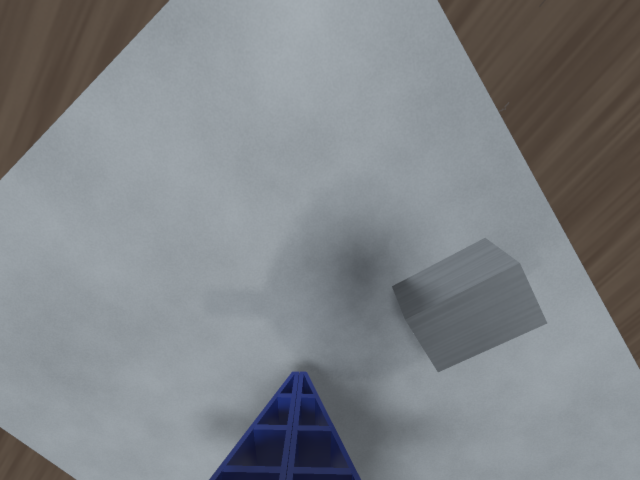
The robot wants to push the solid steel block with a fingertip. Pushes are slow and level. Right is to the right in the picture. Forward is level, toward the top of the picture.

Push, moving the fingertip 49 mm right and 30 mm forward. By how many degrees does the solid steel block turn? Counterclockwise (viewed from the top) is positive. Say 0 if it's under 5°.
0
